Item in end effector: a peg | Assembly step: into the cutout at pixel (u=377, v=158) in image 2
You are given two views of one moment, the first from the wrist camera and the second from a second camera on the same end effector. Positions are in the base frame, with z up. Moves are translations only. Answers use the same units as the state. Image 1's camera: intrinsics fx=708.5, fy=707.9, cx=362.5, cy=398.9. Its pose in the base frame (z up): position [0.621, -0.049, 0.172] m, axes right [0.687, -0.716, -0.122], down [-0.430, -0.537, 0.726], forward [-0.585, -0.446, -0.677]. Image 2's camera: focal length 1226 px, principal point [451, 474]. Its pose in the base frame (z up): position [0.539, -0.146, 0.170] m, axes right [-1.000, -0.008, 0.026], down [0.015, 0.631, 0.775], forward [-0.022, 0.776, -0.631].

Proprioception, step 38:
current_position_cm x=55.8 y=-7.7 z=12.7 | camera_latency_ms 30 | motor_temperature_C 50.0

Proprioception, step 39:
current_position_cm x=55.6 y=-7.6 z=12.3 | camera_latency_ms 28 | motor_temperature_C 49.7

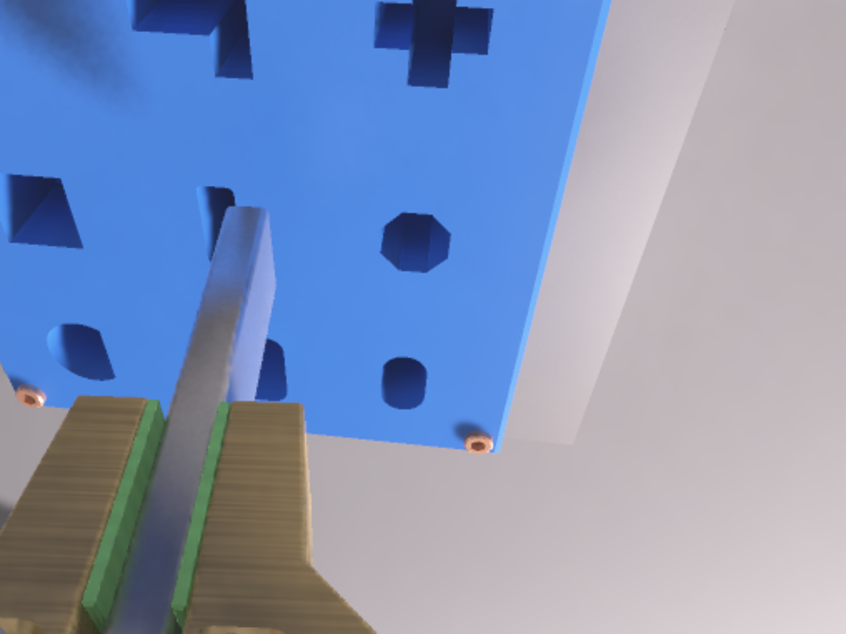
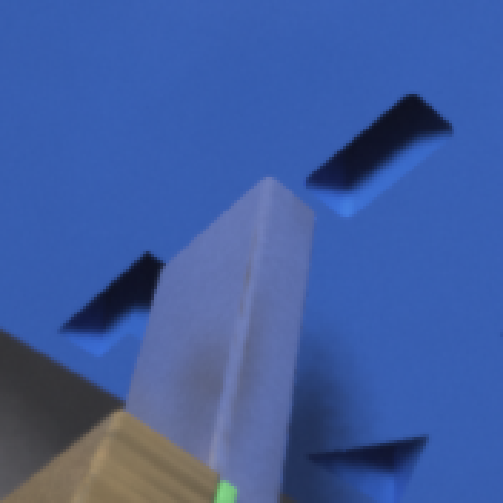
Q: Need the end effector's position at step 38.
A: x=55.8 y=-7.7 z=12.7
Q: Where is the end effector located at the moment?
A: x=55.6 y=-7.6 z=12.3
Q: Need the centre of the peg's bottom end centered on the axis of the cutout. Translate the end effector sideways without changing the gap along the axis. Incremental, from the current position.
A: x=-1.2 y=0.2 z=0.0
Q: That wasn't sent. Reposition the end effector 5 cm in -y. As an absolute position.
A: x=55.6 y=-12.6 z=12.3
